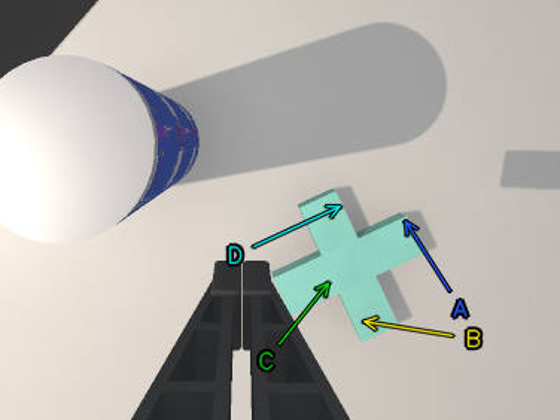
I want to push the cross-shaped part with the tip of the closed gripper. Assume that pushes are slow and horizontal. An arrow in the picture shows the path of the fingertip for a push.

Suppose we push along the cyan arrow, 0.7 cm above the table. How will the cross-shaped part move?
It slides, and turns clockwise by about 35° (seen from above).
